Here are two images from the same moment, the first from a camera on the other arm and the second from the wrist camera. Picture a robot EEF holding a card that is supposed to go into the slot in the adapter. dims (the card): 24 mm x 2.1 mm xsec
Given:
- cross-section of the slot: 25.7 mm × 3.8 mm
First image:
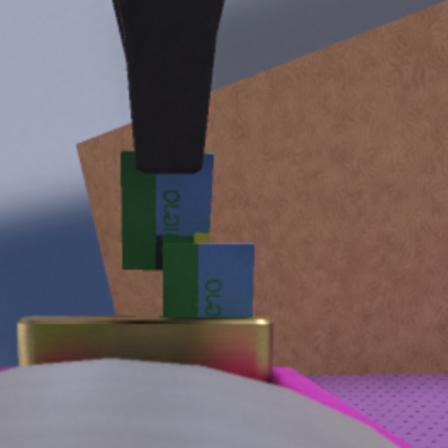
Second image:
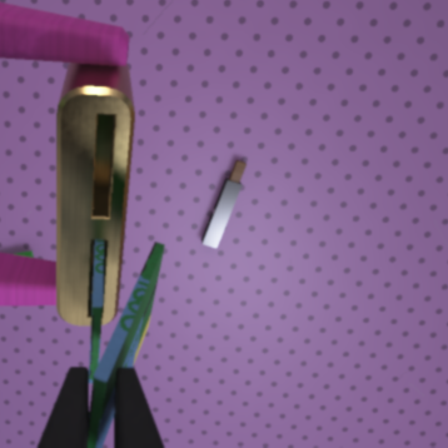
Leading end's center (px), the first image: [164, 269]
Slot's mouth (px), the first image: [87, 317]
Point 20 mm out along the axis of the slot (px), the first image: [86, 240]
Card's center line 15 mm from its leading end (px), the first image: [165, 217]
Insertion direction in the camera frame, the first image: [0.00, 0.98, 0.19]
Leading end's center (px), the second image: [151, 285]
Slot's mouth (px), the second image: [103, 169]
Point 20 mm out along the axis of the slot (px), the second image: [102, 227]
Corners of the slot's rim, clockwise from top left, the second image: [97, 114], [115, 115], [109, 218], [92, 217]
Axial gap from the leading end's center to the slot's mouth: 12.4 mm
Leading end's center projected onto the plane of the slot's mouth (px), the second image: [147, 247]
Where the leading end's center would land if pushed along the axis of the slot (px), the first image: [164, 313]
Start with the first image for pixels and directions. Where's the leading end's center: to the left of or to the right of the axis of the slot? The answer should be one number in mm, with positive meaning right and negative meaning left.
+21.3
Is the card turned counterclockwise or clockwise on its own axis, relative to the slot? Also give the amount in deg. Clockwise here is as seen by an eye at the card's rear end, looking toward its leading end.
2.6° clockwise
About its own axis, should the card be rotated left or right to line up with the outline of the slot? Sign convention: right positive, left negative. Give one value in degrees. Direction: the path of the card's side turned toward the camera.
+2.6
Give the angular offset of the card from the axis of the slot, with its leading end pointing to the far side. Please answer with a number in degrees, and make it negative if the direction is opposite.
+21.2
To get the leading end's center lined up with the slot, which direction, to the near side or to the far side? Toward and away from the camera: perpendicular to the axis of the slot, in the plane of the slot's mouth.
Near side
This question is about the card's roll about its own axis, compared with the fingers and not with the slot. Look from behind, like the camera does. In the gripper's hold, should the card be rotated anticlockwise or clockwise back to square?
It should be rotated anticlockwise by 4.7 degrees.
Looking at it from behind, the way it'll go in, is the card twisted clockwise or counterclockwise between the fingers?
clockwise
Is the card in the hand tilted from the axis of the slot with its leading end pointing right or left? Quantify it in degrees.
0.1° right
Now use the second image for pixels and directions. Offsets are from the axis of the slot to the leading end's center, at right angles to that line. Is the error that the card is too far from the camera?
Yes
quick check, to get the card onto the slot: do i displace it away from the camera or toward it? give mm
toward the camera, 22.0 mm
